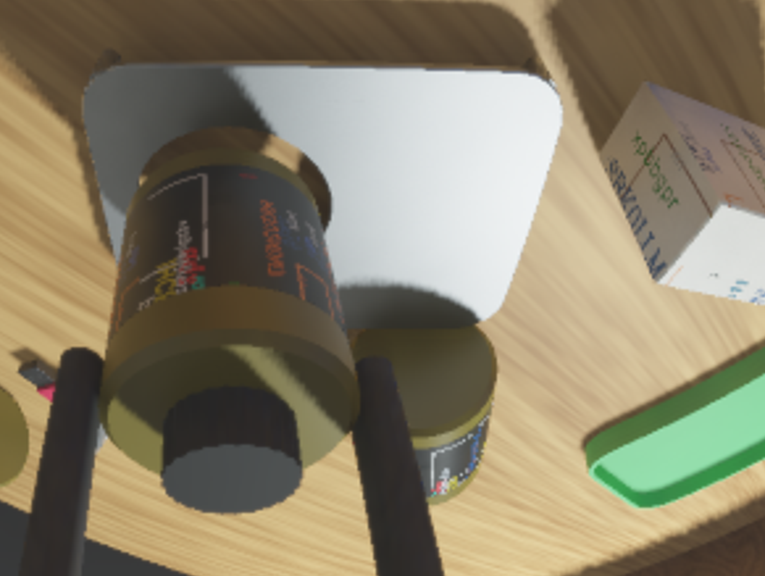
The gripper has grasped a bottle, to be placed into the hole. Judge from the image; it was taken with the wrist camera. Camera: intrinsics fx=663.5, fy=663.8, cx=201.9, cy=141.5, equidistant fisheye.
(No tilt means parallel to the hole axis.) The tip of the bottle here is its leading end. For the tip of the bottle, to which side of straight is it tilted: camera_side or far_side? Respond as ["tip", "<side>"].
["tip", "far_side"]
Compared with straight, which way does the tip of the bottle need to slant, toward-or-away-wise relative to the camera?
Toward the camera
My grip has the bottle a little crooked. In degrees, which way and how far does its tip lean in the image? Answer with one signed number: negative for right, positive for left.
7°
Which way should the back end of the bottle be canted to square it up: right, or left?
It should be canted left.
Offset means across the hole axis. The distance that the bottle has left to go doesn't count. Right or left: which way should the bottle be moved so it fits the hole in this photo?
right
